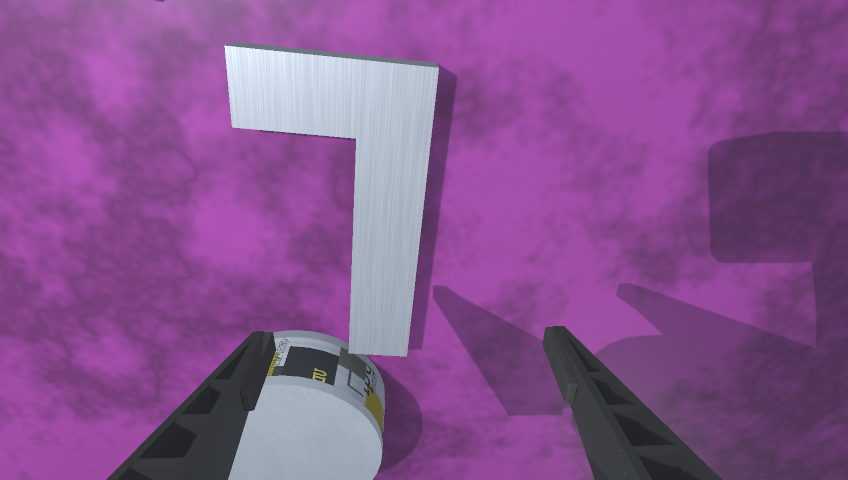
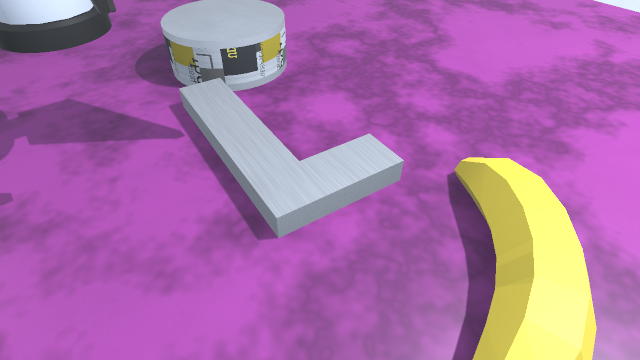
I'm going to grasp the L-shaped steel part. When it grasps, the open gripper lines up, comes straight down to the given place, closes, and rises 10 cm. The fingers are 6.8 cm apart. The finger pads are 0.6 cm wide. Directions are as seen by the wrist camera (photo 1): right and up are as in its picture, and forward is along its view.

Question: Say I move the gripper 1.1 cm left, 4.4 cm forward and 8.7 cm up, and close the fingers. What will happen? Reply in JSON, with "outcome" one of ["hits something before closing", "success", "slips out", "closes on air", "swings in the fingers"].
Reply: {"outcome": "hits something before closing"}

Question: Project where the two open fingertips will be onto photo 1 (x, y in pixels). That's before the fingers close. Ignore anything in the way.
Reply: [284, 61] and [479, 62]

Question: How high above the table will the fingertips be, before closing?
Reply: 0.6 cm

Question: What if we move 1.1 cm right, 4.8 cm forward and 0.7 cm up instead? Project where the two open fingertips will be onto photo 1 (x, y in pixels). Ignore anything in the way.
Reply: [350, 291] and [540, 288]

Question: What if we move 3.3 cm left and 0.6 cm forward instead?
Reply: [158, 335] and [416, 330]

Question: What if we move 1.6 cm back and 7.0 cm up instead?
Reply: [252, 33] and [561, 33]

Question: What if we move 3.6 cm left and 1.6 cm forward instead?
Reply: [167, 327] and [405, 323]
